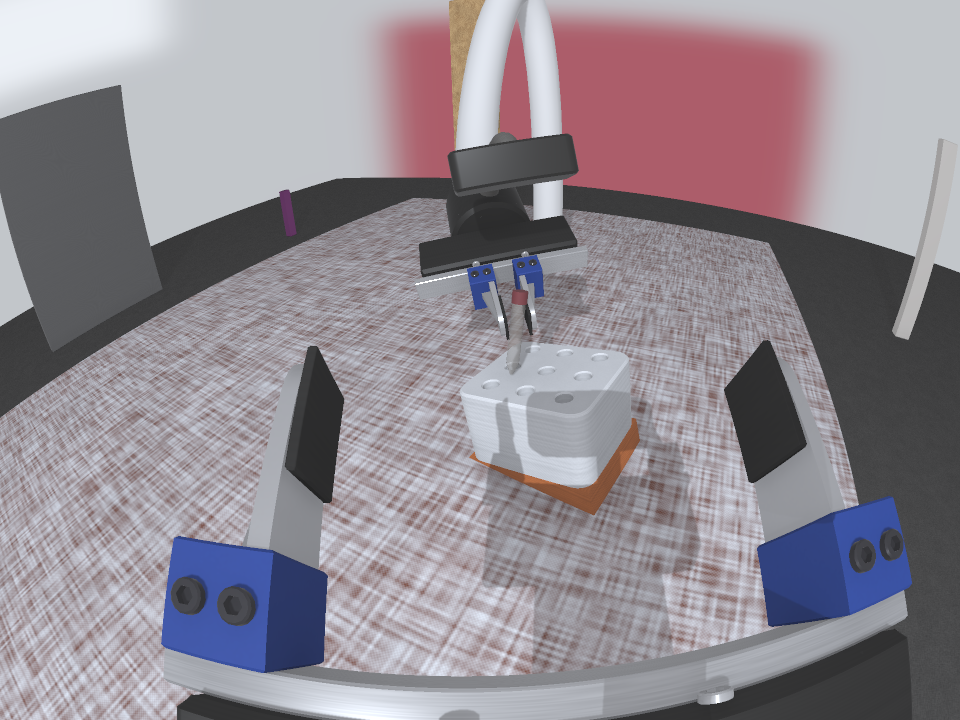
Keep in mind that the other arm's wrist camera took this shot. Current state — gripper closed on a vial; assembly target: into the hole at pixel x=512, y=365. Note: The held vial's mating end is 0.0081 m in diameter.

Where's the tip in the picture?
(511, 374)

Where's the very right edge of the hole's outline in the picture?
(520, 364)

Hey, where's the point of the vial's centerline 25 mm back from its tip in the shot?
(515, 336)

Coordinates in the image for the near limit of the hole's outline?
(513, 369)

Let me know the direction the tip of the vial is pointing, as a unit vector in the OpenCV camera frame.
[-0.08, 0.94, 0.33]

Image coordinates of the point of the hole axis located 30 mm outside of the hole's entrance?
(505, 323)

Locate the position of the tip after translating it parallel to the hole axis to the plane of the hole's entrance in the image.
(511, 376)

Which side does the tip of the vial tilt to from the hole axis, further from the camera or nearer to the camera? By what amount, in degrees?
5° nearer

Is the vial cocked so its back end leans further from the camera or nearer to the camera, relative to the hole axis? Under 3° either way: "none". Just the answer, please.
Further

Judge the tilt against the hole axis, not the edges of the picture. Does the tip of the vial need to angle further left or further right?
Further right

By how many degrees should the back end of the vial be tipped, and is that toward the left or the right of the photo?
16°, toward the left.

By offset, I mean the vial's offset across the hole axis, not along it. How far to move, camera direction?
14.7 mm away from the camera.
